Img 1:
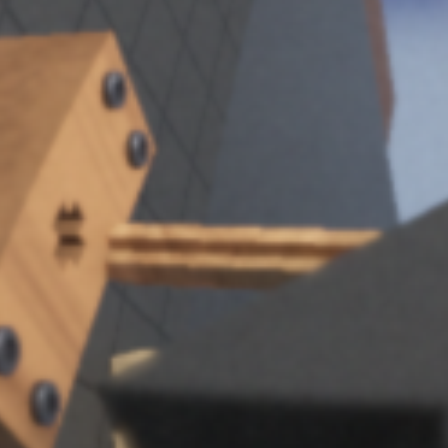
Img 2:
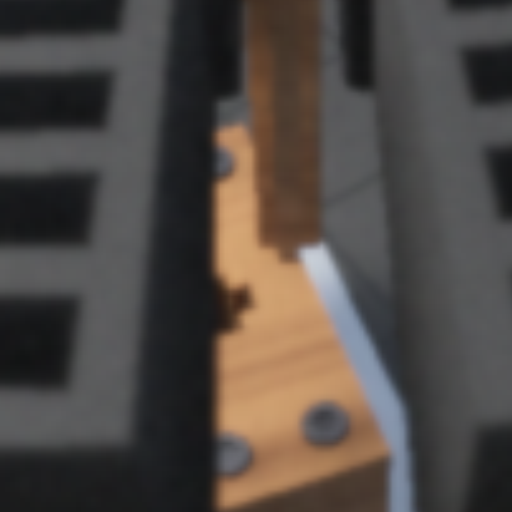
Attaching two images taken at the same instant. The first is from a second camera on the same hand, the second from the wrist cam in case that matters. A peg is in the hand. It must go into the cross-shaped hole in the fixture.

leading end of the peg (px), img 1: [114, 254]
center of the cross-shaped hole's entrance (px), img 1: [70, 236]
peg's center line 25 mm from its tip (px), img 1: [297, 260]
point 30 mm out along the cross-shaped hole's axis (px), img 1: [309, 241]
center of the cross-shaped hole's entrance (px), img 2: [219, 304]
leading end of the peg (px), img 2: [289, 240]
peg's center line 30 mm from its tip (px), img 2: [284, 61]
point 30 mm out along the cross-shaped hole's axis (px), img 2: [192, 137]
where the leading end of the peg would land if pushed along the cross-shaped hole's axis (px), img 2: [289, 242]
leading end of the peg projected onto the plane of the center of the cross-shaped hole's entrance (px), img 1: [112, 253]
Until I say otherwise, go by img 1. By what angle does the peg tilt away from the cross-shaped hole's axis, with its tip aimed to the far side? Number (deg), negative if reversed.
-3
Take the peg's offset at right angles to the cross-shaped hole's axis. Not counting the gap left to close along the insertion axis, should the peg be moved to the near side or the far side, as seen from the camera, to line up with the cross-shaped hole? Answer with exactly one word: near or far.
near
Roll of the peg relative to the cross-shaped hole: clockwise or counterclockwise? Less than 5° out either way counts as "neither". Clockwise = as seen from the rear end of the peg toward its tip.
clockwise
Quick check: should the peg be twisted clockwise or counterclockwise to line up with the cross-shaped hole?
counterclockwise
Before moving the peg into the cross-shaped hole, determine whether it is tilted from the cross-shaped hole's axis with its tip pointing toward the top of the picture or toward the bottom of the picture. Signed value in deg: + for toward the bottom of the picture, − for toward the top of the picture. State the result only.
-1
